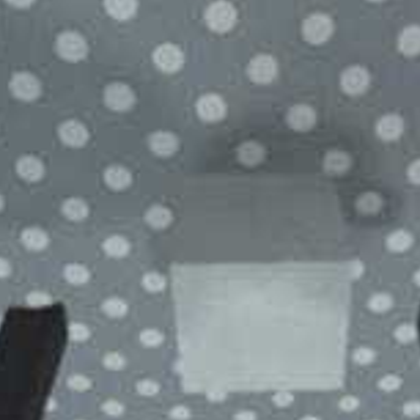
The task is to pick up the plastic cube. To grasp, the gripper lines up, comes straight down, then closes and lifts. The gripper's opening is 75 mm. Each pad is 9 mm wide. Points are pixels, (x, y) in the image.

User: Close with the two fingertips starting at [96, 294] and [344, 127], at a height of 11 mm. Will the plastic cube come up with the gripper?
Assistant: No
